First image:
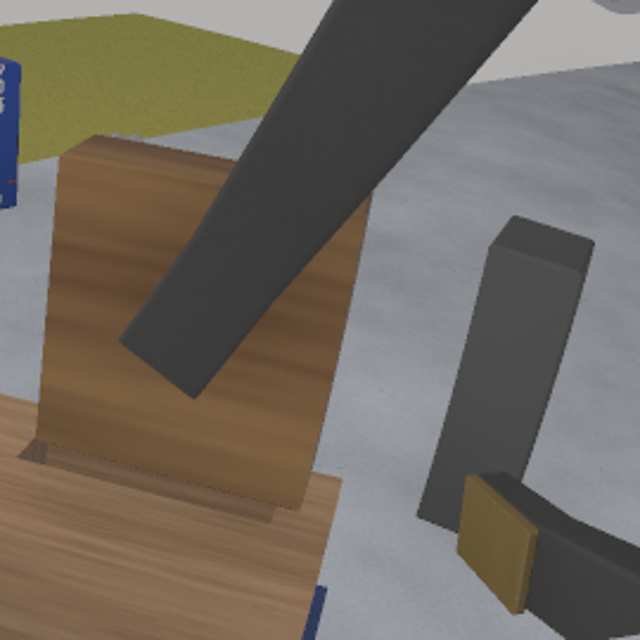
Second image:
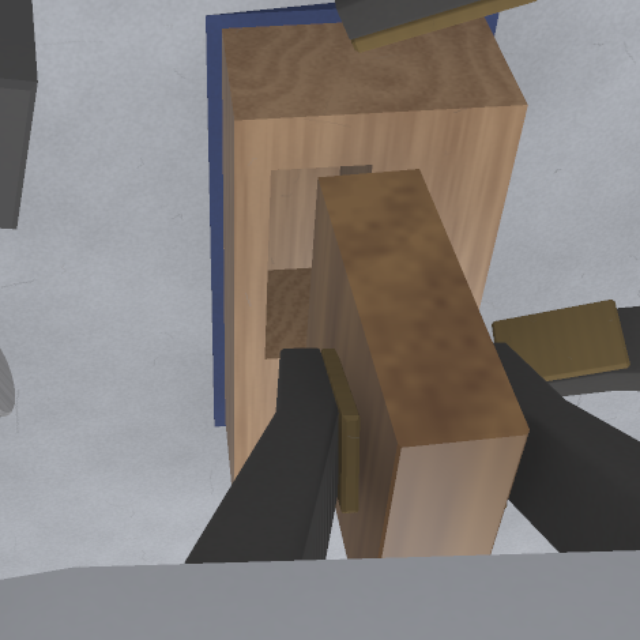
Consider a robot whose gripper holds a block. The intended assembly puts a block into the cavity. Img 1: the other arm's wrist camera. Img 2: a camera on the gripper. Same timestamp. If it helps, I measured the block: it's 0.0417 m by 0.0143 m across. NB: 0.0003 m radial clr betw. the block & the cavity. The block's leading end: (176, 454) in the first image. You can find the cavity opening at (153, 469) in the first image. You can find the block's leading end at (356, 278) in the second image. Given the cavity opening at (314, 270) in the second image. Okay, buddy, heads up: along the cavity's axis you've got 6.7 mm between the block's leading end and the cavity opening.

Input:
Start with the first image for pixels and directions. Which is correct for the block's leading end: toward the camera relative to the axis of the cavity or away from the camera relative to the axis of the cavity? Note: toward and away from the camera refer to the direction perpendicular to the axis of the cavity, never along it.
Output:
toward
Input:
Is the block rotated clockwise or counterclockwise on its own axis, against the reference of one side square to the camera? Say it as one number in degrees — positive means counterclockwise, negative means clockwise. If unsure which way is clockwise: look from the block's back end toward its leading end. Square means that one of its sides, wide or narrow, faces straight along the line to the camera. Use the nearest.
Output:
-10
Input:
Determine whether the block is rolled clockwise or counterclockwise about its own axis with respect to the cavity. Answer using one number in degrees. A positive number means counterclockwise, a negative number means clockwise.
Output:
0
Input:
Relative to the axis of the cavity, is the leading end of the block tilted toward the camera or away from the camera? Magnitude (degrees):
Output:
away, 3°
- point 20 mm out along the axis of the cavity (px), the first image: (169, 358)
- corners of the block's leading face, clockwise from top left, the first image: (67, 401), (313, 465), (299, 513), (35, 441)
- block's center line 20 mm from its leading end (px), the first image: (195, 338)
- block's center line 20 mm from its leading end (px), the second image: (387, 380)
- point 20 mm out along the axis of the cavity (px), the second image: (333, 367)
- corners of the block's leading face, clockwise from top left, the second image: (317, 175), (418, 167), (388, 364), (303, 372)
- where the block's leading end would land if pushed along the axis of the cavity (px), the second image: (349, 248)
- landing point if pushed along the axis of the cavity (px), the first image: (170, 491)
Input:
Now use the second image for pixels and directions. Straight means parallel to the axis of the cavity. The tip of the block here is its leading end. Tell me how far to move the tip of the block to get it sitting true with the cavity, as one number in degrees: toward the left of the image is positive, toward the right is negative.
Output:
-3°
